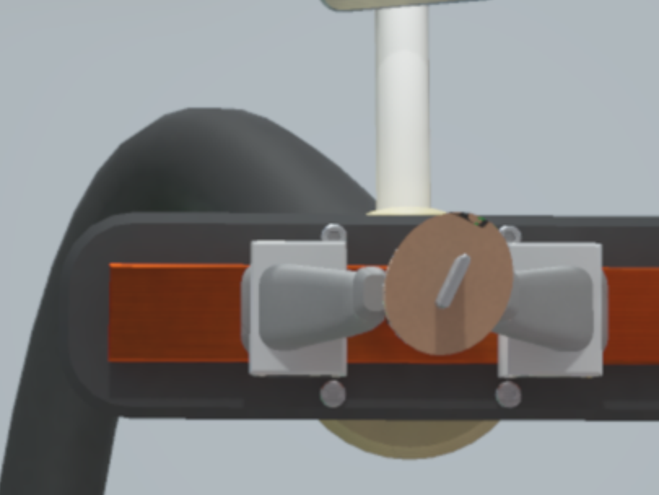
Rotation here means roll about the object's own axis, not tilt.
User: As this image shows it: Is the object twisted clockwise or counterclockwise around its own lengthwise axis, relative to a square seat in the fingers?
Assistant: Clockwise
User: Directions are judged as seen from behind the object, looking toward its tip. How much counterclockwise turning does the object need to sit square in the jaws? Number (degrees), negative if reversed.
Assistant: -25.4
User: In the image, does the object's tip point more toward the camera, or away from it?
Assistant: Toward
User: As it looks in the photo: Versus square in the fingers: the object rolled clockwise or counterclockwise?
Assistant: Clockwise
